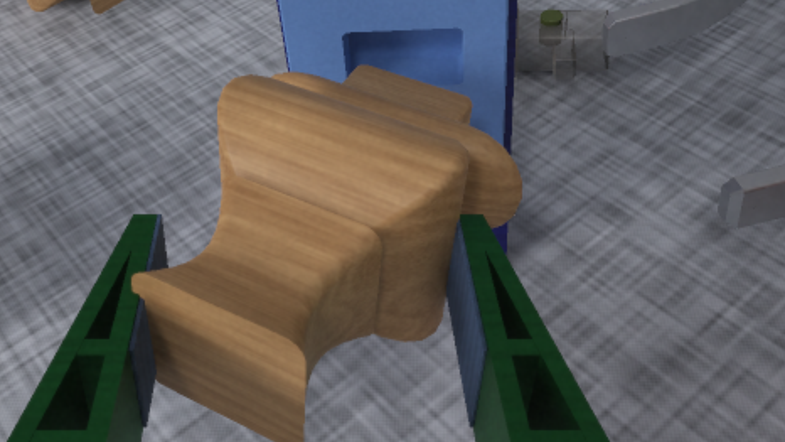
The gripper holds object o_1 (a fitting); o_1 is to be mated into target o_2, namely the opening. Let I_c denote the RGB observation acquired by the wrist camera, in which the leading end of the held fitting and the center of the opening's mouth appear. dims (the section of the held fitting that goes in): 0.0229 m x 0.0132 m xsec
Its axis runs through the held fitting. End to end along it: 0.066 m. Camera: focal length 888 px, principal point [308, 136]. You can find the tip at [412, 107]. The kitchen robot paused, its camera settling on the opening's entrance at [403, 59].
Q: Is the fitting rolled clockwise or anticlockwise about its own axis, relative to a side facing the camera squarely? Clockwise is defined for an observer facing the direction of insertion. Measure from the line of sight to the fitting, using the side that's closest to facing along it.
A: Anticlockwise
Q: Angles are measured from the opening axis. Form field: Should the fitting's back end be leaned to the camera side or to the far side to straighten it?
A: The back end should be leaned 4° to the far side.
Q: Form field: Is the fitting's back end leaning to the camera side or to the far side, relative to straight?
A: The back end leans 4° to the camera side.
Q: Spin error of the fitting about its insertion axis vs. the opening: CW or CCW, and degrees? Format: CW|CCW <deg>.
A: CW 7
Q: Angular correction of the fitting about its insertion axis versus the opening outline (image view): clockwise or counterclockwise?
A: counterclockwise
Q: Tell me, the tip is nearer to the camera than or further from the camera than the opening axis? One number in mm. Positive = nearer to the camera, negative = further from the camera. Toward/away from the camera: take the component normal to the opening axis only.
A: -2.1
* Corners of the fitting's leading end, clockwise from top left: [361, 63], [472, 97], [463, 152], [358, 116]
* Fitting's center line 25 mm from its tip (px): [352, 186]
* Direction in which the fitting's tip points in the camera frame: [0.48, -0.55, 0.69]
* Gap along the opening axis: 12.2 mm
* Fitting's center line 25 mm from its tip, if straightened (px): [411, 204]
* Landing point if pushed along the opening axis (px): [413, 68]
